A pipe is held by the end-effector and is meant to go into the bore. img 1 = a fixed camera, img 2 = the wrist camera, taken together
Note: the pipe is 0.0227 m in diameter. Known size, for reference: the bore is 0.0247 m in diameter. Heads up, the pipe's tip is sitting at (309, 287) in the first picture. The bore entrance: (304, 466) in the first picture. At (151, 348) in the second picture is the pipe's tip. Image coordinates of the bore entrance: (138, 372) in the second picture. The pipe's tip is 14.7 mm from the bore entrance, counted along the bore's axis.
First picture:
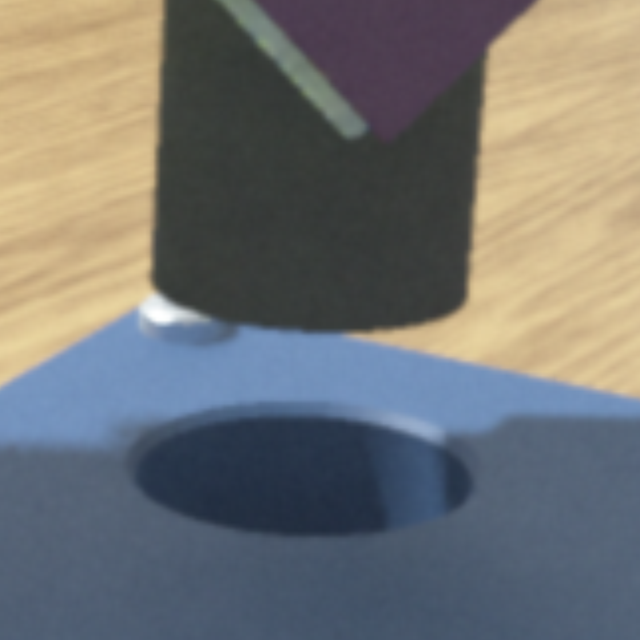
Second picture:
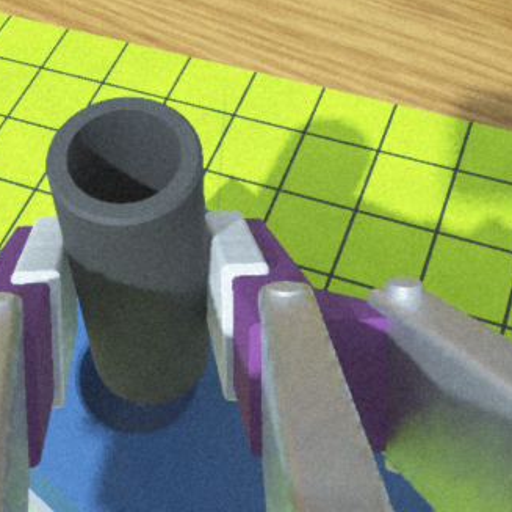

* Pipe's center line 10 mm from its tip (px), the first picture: (318, 147)
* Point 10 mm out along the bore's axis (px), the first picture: (309, 336)
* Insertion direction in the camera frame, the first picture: [-0.01, 0.87, 0.50]
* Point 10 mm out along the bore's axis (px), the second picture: (137, 353)
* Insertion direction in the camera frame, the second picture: [-0.03, 0.57, 0.82]
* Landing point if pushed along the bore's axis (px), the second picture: (151, 376)
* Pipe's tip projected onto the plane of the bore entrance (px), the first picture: (301, 481)
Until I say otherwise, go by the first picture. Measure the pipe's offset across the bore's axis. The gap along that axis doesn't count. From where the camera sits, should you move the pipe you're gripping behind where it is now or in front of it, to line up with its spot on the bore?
Behind
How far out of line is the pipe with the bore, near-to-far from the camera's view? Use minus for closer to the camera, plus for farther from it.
-2.8 mm
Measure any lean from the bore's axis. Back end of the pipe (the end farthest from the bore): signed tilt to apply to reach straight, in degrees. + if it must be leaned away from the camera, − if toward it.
-4°
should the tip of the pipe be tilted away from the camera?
yes
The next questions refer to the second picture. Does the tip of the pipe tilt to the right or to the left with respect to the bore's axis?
Right
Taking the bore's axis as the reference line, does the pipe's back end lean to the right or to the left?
Left
